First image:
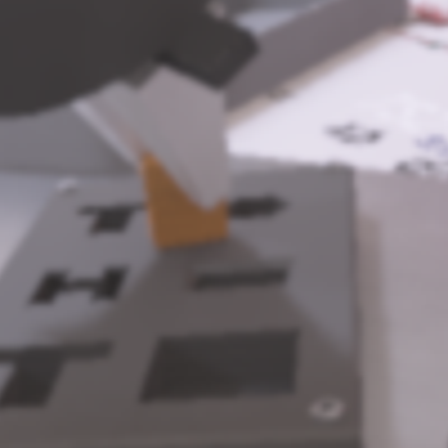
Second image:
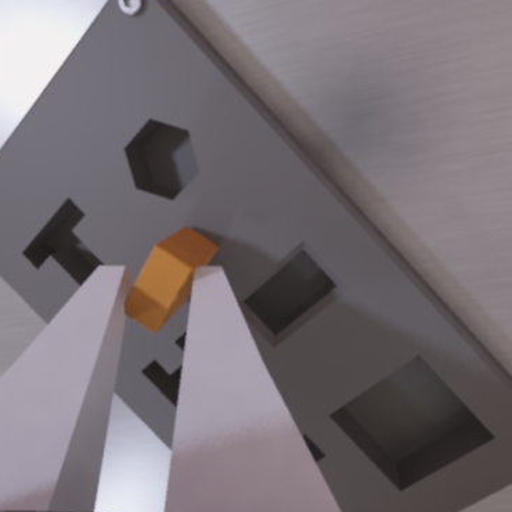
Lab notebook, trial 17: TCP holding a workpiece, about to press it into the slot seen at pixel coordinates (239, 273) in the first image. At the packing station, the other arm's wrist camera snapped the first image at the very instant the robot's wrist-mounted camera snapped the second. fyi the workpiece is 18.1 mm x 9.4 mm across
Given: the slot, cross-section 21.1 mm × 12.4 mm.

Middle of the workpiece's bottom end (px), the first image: [189, 237]
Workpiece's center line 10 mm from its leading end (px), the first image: [184, 198]
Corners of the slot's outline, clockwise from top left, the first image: [196, 266], [288, 260], [286, 281], [190, 287]
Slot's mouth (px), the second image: [288, 296]
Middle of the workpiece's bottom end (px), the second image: [186, 264]
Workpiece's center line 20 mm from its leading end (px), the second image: [156, 289]
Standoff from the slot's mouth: 1.1 mm
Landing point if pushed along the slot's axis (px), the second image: [187, 263]
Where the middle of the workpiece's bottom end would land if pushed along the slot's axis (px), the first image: [190, 242]

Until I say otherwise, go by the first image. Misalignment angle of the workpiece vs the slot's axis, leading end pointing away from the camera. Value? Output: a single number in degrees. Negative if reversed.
0

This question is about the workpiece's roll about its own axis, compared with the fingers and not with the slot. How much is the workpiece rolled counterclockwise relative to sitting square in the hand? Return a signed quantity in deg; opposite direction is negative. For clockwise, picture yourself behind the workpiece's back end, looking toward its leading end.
-31

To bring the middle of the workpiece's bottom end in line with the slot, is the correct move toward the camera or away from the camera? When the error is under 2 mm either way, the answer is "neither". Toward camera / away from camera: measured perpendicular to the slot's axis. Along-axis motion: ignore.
Toward

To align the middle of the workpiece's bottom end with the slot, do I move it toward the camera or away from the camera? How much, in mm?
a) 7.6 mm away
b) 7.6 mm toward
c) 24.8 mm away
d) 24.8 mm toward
d

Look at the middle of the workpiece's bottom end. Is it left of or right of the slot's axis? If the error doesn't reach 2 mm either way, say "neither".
Left

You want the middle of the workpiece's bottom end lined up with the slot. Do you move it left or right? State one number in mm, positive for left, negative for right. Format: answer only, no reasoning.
-10.6

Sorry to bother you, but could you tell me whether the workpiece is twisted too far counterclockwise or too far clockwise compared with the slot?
Counterclockwise

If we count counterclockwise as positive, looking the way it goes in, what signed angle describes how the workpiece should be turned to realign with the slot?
-14°

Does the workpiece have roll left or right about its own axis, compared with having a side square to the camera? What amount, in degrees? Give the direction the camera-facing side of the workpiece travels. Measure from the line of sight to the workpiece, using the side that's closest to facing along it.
Can't tell exactly from this view: probably between 2° right and 31° right. A closer look or another angle would help.
